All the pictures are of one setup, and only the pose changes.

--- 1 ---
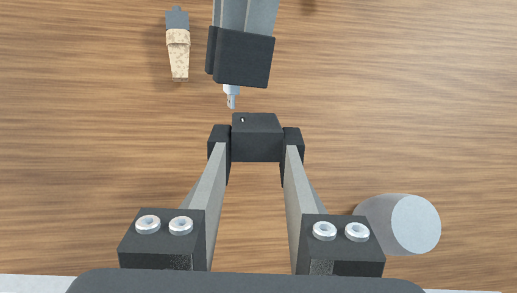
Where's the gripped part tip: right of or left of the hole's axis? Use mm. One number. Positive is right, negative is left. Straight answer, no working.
-5.7
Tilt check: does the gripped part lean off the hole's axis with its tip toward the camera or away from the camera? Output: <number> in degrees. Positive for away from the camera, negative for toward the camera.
0
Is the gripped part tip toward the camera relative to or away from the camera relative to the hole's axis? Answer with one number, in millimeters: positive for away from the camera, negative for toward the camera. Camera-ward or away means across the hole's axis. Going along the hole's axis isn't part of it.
-6.2
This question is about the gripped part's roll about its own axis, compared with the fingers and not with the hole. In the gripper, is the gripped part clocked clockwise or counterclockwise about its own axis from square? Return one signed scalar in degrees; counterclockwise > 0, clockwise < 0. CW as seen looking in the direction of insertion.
0

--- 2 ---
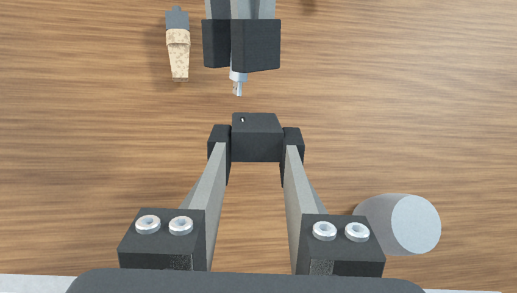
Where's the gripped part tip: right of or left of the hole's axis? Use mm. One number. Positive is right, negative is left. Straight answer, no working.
-3.0
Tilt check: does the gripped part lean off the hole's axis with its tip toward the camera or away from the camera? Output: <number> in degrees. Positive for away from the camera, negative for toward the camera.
-1
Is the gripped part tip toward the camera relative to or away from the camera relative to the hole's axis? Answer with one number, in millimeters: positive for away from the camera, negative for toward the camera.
-0.2

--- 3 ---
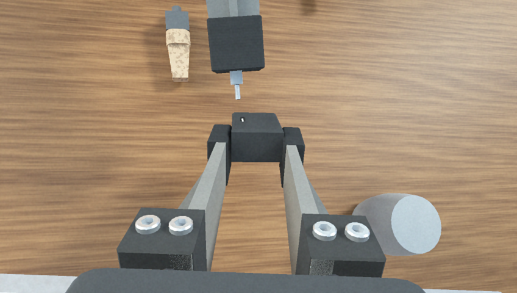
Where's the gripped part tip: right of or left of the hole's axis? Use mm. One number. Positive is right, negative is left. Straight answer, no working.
-2.4
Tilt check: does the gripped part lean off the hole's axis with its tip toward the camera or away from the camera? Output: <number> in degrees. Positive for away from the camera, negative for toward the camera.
-9
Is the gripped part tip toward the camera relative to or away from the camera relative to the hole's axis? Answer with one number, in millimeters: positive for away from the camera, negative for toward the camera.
-3.7
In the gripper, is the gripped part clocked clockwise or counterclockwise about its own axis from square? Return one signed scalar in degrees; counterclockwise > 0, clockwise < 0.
0

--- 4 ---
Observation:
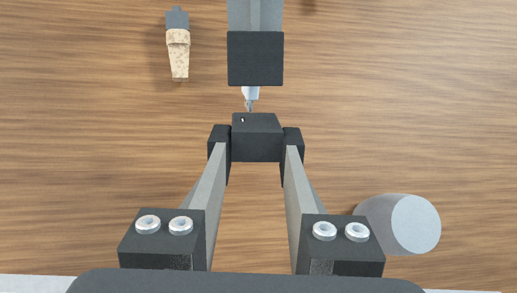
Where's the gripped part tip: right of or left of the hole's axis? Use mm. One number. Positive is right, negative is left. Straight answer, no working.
2.7
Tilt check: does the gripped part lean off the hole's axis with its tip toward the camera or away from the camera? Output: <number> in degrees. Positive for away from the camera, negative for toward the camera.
13
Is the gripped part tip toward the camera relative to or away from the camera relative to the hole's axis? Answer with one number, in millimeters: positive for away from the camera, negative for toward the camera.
-2.3

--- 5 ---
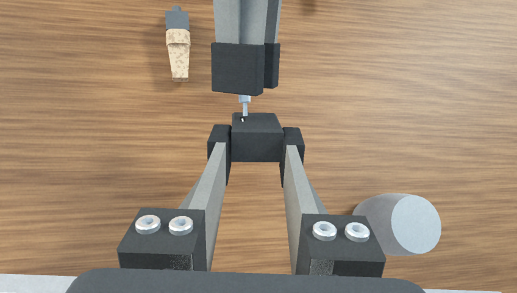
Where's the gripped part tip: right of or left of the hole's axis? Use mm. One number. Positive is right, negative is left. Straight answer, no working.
1.3
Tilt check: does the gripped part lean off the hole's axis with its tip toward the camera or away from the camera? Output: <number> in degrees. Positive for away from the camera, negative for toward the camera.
-5
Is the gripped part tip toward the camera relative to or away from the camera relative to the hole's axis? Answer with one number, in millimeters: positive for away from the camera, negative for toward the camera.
0.7

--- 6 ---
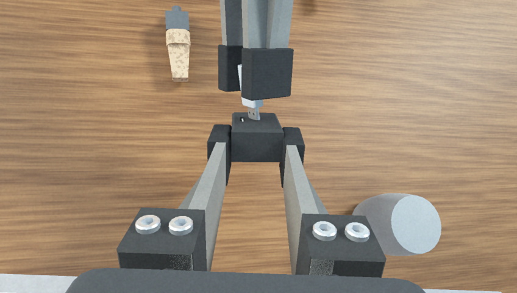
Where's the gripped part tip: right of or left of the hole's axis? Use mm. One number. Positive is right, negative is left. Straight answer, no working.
5.8
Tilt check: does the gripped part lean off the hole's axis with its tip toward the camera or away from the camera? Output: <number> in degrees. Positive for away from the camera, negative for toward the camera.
2
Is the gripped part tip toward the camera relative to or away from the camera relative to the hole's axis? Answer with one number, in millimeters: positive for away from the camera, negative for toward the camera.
-0.7
